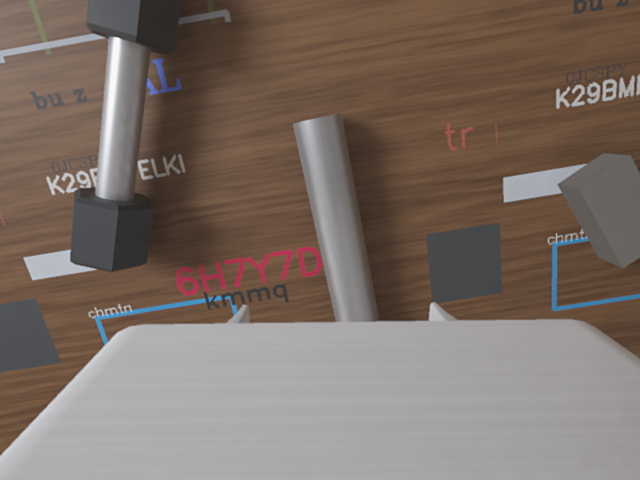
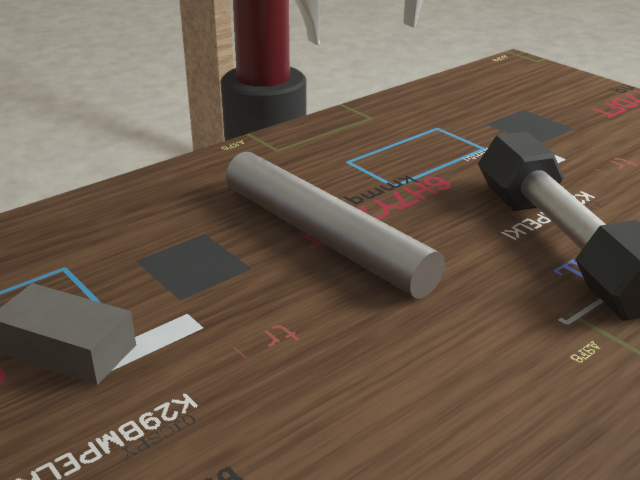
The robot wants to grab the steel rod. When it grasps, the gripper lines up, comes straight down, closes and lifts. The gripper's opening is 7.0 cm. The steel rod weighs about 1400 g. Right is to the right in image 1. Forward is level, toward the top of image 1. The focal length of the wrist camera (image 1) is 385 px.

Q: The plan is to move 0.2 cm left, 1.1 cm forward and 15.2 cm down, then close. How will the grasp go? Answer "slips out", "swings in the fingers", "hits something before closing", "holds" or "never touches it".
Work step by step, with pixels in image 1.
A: Open fingertips: (277, 209) and (370, 209)
Their height above the table: 0.8 cm
Way in: clear.
The fingers overlap it by 2.7 cm from their tips.
Width at the pads: 3.6 cm
Once gripped, the pads press on it about 10° from head-on.
Weight: about 1400 g
Center of mass: (344, 254), 3.4 cm horizontally from the middle of where it's gripped
That's more twist than the pads can resist.
Answer: swings in the fingers
